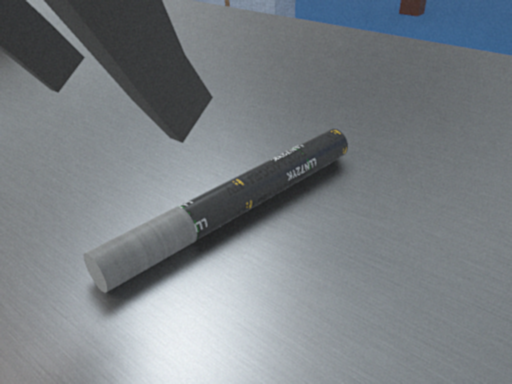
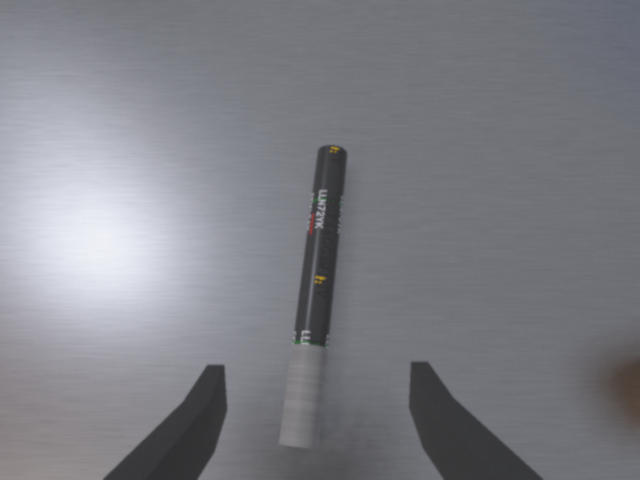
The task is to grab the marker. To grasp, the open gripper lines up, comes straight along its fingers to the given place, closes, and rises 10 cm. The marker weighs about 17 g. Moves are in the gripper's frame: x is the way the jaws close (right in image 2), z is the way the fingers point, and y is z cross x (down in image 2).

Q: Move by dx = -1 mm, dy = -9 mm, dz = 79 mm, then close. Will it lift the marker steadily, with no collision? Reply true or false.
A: true
